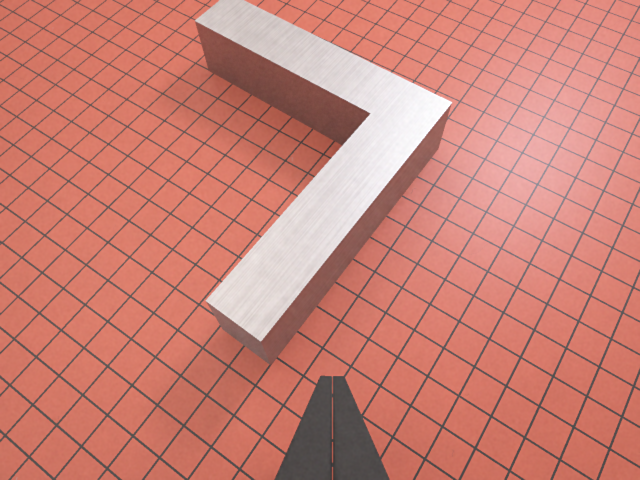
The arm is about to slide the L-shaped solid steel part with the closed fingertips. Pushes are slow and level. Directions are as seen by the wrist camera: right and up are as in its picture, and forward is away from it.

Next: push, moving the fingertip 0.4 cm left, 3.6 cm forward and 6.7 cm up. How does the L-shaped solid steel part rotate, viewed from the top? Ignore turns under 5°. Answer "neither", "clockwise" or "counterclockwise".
clockwise

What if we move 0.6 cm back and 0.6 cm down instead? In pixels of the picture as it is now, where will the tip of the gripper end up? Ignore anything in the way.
[332, 419]

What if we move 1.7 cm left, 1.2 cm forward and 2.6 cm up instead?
[283, 309]
